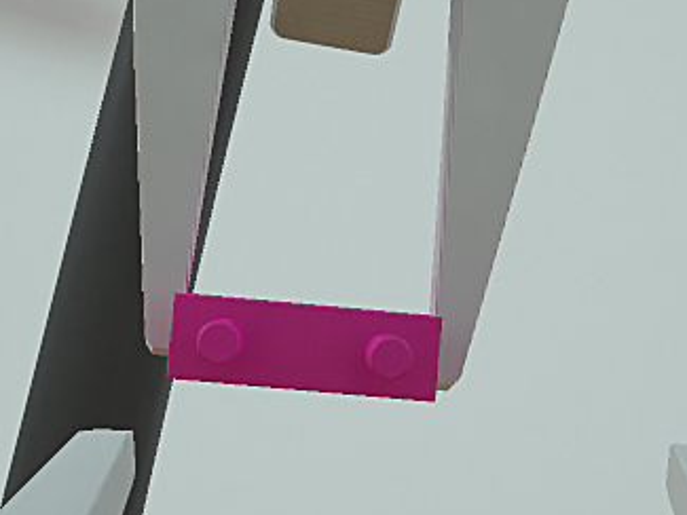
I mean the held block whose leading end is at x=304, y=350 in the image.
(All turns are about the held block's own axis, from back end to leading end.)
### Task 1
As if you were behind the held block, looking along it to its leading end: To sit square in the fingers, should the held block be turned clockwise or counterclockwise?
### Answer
counterclockwise
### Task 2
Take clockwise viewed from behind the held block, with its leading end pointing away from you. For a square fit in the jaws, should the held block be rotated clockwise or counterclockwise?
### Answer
counterclockwise
